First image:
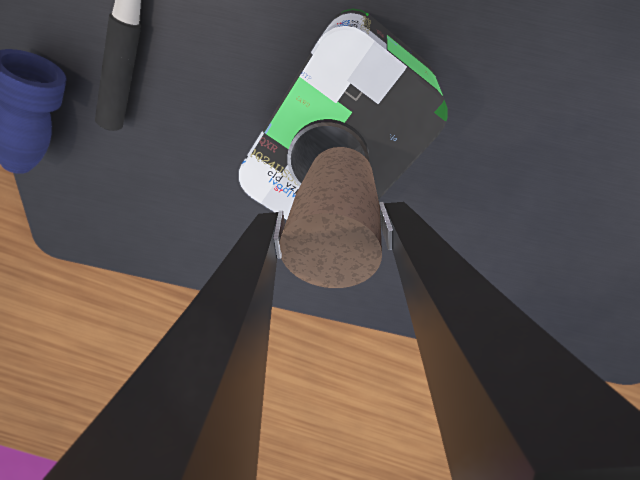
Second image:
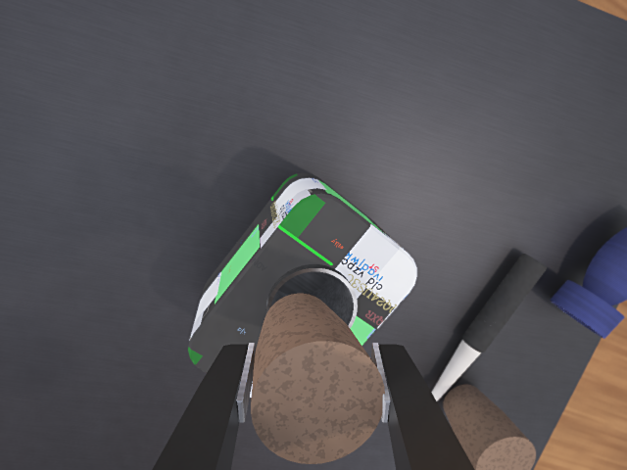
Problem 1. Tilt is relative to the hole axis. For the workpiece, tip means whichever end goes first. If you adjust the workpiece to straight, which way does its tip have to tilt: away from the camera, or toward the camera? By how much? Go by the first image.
Away from the camera, 6.4 degrees
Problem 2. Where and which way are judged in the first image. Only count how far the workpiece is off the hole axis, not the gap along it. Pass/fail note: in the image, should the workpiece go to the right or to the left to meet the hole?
To the left
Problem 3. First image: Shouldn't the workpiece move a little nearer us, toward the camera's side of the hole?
No
